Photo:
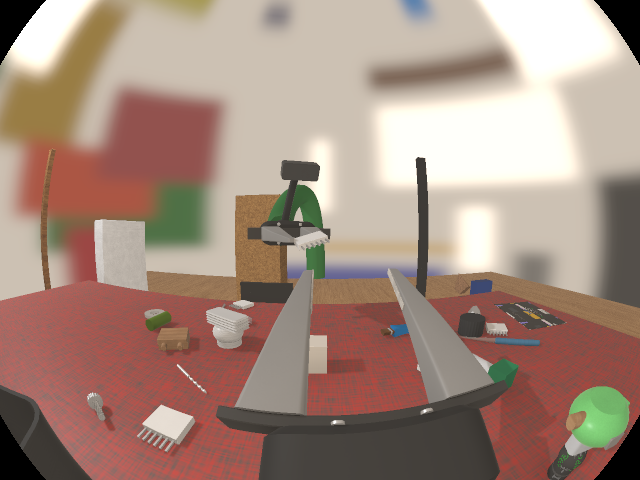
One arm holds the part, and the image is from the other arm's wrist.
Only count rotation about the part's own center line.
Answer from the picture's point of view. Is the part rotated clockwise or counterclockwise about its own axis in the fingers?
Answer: counterclockwise

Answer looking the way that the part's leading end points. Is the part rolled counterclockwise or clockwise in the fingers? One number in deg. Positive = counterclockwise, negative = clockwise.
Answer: -17
